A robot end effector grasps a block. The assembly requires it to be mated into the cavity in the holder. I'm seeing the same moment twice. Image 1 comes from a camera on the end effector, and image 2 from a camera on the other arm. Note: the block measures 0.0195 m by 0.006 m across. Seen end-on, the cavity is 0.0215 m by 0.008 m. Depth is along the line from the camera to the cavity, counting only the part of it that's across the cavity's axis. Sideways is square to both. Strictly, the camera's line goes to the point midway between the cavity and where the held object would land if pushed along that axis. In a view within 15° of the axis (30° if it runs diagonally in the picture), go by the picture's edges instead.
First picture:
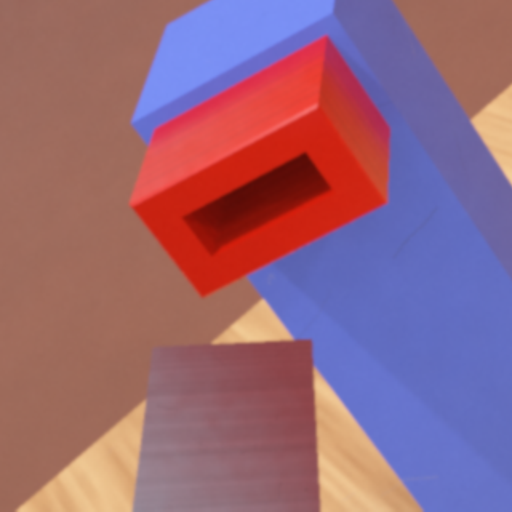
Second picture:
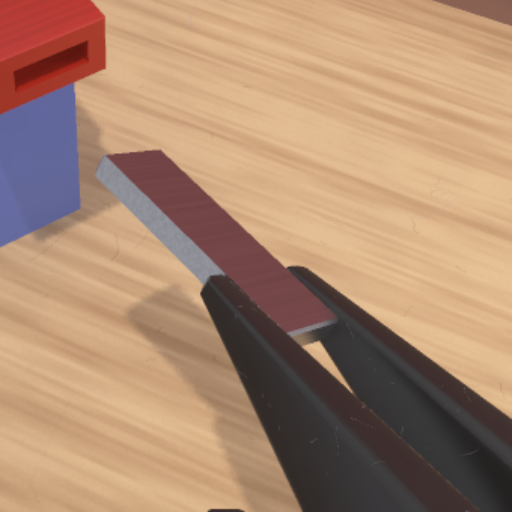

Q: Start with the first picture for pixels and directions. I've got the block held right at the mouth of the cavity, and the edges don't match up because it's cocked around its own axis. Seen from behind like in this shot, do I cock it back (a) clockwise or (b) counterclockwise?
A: b
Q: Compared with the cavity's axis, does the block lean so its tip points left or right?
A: Left
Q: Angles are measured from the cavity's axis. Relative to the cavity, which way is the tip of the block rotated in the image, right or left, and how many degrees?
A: Left, 5 degrees
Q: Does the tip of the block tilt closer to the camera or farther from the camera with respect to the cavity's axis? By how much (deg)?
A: 4° farther
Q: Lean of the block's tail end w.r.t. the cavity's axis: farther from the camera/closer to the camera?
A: Closer
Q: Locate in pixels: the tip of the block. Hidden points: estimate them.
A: [234, 360]
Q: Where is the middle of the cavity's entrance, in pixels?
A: [258, 205]
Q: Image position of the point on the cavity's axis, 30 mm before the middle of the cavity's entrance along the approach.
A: [235, 325]
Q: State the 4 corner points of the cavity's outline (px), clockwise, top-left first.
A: [181, 217], [305, 151], [335, 193], [211, 257]
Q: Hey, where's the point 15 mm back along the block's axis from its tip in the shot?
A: [231, 432]
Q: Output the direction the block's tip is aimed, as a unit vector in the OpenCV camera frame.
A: [-0.09, -0.37, 0.93]
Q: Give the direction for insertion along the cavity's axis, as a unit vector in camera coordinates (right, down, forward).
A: [0.00, -0.42, 0.91]
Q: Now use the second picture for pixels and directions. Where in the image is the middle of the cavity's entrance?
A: [51, 66]
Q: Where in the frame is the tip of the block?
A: [126, 160]
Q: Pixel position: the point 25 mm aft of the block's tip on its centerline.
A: [192, 225]
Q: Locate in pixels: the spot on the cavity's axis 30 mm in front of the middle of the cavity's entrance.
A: [112, 141]
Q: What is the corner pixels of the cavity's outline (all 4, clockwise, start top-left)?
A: [13, 71], [87, 40], [88, 62], [15, 93]
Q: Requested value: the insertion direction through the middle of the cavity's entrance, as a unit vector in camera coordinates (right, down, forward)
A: [-0.56, -0.60, 0.57]
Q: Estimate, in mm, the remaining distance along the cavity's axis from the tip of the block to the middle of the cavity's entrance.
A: 36.5 mm
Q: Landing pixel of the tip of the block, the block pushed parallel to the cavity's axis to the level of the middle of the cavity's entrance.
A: [52, 69]
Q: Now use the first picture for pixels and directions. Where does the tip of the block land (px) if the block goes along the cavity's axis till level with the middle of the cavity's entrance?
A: [261, 209]
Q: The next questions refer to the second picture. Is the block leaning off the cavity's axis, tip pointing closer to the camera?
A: Yes
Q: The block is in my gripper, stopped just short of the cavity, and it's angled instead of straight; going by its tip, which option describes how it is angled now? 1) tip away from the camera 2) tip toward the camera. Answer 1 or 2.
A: 2
